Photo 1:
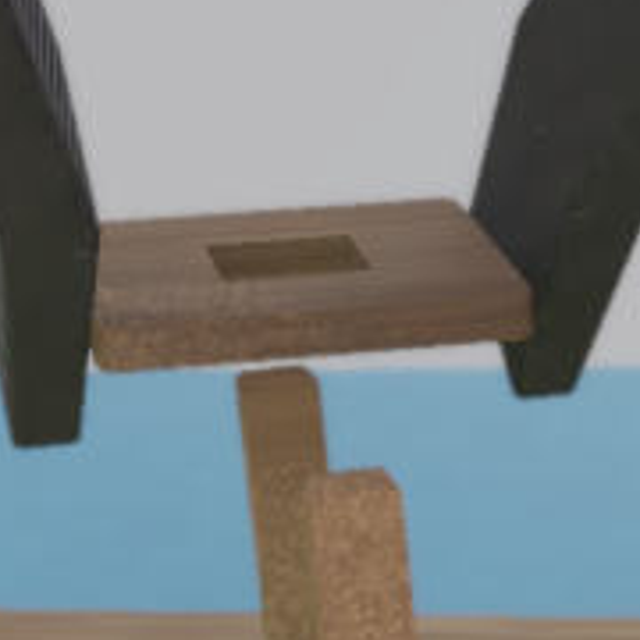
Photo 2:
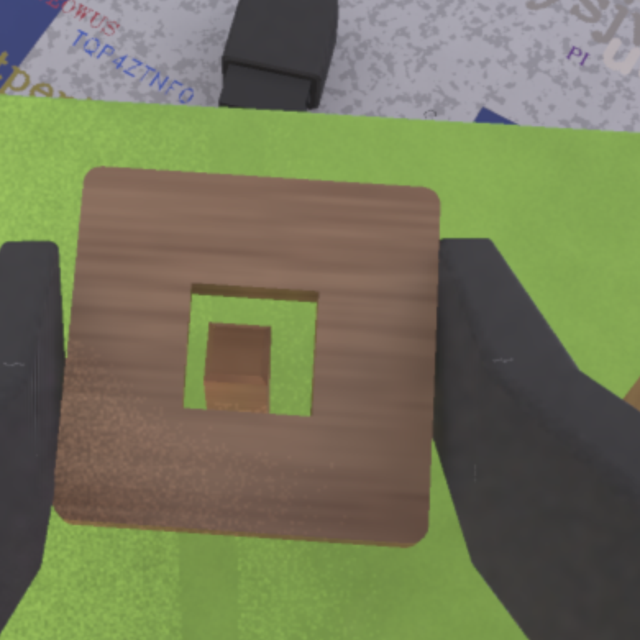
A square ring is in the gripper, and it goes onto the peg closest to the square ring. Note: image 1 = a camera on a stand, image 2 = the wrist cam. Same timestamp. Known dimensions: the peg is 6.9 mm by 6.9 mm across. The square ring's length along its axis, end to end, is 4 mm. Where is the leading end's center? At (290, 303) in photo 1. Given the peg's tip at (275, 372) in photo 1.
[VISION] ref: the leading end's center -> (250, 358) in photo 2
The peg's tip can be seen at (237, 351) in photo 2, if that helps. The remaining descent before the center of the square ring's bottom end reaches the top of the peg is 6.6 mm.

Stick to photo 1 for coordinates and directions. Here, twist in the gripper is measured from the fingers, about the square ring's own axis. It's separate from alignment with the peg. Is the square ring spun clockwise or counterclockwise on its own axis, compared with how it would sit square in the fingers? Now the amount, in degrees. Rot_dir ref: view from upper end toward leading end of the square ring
clockwise, 5°
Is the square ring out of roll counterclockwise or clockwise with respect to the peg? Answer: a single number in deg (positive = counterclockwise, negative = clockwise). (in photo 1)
1
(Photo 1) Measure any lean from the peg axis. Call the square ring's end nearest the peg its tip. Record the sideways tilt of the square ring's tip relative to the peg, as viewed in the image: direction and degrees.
Left, 3°
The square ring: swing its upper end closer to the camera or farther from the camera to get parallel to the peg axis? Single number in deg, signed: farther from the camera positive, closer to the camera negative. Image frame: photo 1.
6
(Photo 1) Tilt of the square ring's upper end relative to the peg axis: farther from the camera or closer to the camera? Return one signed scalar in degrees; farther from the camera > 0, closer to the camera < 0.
-6
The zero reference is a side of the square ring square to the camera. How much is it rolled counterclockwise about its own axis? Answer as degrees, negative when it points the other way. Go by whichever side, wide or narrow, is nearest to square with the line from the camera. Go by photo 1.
7
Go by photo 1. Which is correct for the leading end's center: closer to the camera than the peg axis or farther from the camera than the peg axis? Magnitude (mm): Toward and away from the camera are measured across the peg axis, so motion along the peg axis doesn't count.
closer, 3.1 mm
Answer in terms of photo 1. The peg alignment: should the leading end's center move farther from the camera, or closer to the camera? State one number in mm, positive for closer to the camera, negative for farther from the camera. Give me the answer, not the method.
-3.1
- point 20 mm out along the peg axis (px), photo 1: (250, 150)
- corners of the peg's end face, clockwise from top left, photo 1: (242, 370), (302, 363), (309, 373), (248, 380)
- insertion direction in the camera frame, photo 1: [0.06, 0.96, 0.28]
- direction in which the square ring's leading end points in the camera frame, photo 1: [0.00, 0.93, 0.36]
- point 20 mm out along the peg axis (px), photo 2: (234, 276)
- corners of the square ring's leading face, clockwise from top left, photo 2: (88, 179), (435, 202), (422, 549), (55, 524)
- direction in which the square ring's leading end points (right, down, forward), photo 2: [0.00, 0.22, 0.98]
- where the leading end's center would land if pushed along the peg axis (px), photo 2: (250, 380)
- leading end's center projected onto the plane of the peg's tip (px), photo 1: (298, 376)
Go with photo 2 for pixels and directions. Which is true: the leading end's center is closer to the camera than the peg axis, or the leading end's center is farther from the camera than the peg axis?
closer
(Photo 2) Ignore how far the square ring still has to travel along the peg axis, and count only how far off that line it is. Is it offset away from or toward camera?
Toward
